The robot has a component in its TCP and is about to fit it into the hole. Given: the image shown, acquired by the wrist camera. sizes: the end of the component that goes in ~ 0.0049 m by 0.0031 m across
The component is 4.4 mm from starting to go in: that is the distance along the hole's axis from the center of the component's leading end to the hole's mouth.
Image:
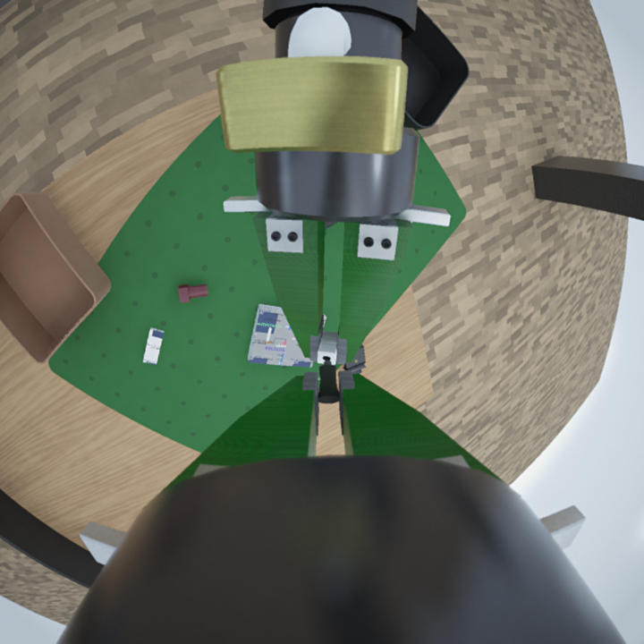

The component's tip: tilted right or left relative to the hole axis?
Left

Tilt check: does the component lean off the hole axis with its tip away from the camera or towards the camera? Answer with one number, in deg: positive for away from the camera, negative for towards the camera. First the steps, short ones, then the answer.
Tip at (327, 362)
50 mm back along its center line: (328, 399)
If it were straight, that would be at (314, 429)
The difference has a component of 26.6 px towards the camera
At about 1.51 px/mm, that's 26.6 / 1.51 = 17.6 mm
Its back end leans asin(17.6 / 50) = 21° that way, so its tip points away from the camera
=> 21

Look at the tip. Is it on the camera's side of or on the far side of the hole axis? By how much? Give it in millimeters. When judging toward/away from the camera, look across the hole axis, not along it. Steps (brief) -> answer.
Tip at (327, 362), hole at (326, 358)
Gap along the axis ≈ 4.4 mm
Pushed straight in, it lands at (328, 358)
Its miss has a component of 0.4 px towards the camera
Scale that way ≈ 1.35 px/mm
Offset = 0.4 / 1.35 = 0.3 mm
=> 0.3 mm to the camera's side

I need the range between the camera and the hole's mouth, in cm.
18.0 cm

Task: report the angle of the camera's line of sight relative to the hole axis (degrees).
38
